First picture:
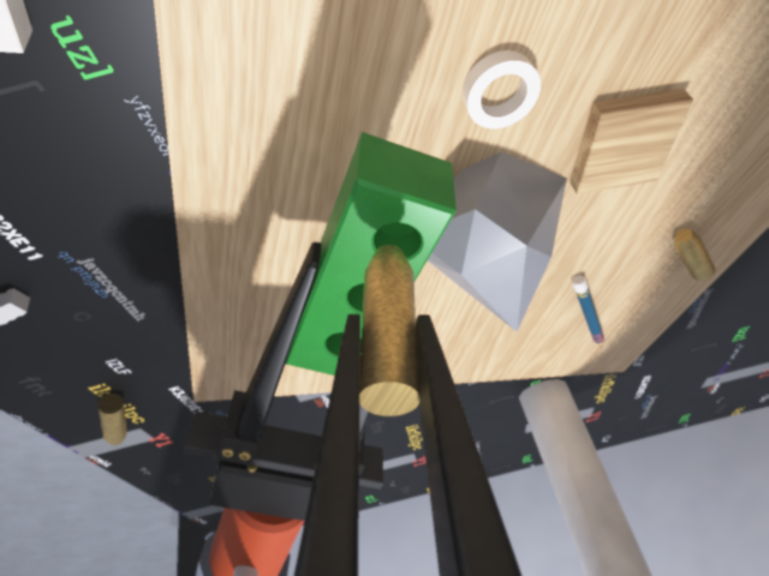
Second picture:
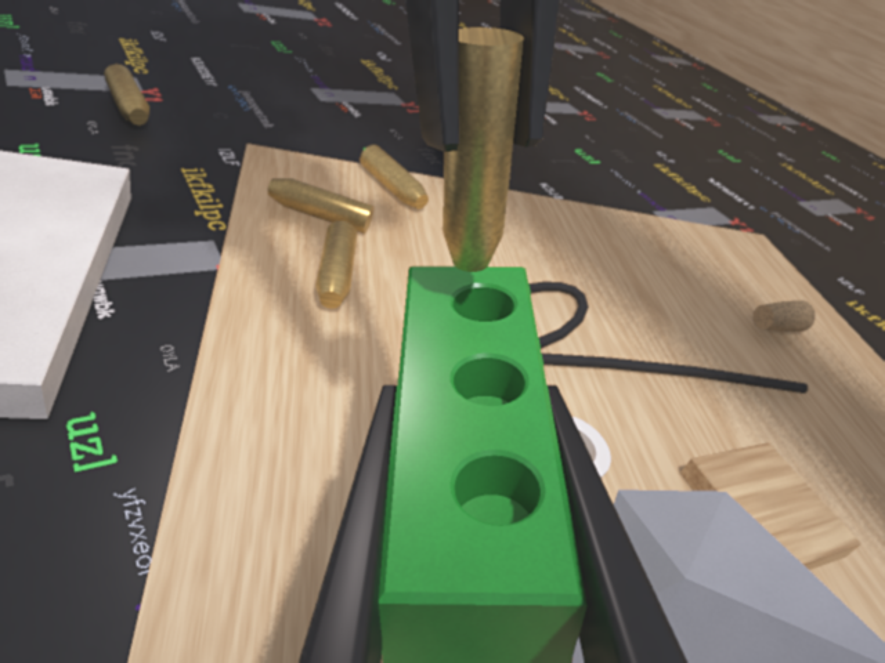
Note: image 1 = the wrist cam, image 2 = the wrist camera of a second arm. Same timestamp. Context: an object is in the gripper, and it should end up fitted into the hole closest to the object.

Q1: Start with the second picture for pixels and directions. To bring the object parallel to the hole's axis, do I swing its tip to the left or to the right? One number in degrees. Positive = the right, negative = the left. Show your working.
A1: Tip at x=470, y=262
50 mm back along its center line: x=484, y=59
If it were straight, that would be at x=478, y=60
The difference has a component of 5.8 px to the right
At about 4.71 px/mm, that's 5.8 / 4.71 = 1.2 mm
Its rear end leans asin(1.2 / 50) = 1° that way, so its tip points to the left
=> 1
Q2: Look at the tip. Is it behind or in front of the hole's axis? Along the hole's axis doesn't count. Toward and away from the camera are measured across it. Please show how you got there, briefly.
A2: The second picture: tip at x=470, y=262, hole at x=483, y=301
The first picture: tip at x=389, y=255, hole at x=397, y=243
Let g be the gap along the axis, d the offset away from the second picture's camera, and s the offset to the right in the second picture
s ≈ -3.9 mm
In the second picture it looks 10.1 mm out along the axis: 0.82 g + 0.57 d + 0.01 s = 10.1
In the first picture it looks 4.2 mm out along the axis: 0.65 g - 0.69 d + 0.3 s = 4.2
Solving: g = 10.7 mm, d = 2.3 mm
=> Behind
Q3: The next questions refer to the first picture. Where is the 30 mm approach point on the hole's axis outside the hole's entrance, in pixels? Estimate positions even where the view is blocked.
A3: x=395, y=307
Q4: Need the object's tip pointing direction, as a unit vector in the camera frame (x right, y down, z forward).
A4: [0.01, -0.71, 0.70]
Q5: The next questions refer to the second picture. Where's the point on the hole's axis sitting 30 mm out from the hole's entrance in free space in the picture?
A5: x=489, y=198
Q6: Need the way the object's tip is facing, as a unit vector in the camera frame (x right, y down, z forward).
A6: [-0.03, 0.80, 0.61]
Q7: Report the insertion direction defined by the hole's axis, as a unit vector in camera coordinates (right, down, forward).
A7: [-0.01, 0.79, 0.61]
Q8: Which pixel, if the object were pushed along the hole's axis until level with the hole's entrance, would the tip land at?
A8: x=469, y=296
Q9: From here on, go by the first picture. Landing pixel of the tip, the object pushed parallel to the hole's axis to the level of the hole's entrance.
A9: x=389, y=234
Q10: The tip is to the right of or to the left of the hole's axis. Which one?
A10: Left
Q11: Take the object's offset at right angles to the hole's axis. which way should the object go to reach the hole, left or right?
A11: right
